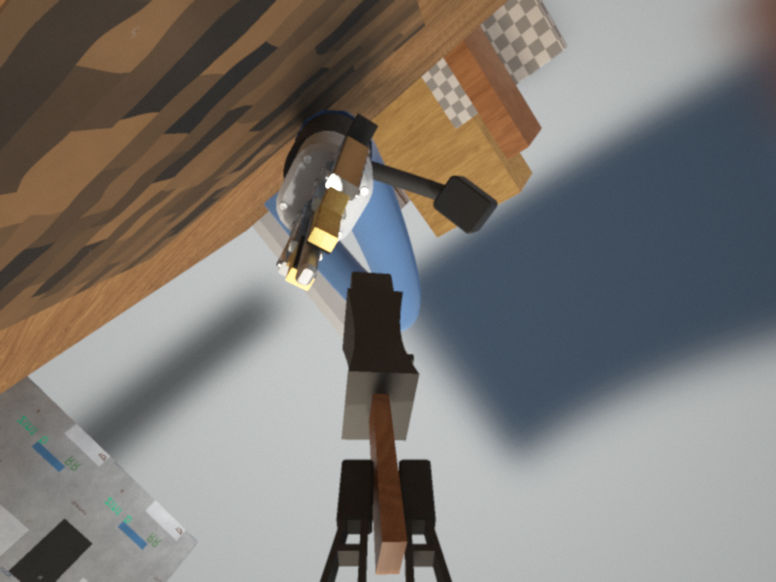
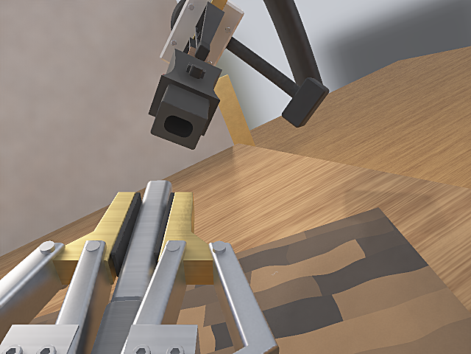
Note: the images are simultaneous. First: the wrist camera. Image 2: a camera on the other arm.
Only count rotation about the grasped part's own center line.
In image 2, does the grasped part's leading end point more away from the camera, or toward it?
Toward

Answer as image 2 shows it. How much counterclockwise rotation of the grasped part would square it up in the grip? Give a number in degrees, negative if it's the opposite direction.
-6
